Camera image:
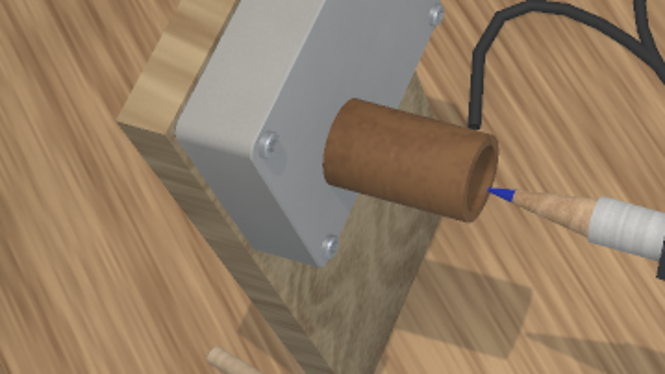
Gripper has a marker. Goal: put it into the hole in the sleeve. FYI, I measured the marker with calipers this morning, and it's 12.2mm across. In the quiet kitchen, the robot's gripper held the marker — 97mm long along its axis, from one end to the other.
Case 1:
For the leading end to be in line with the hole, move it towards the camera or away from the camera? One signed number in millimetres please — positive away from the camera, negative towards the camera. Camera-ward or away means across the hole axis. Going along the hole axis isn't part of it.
2

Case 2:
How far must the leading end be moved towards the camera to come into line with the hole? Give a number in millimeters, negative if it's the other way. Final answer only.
-2

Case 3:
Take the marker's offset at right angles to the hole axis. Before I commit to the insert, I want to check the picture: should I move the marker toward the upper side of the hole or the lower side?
Move it toward the upper side in the picture.

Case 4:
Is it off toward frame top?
No

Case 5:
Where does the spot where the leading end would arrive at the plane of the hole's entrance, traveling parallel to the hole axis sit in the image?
[476, 186]

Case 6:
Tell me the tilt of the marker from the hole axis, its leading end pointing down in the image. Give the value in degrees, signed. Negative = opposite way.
-0.2

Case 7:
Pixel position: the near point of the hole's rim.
[470, 176]

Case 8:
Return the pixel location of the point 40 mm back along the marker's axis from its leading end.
[636, 230]

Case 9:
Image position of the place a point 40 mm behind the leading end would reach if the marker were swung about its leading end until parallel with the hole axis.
[637, 229]

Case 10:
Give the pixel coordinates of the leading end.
[488, 189]

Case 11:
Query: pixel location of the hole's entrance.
[481, 178]

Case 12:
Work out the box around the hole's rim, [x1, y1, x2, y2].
[466, 145, 494, 212]
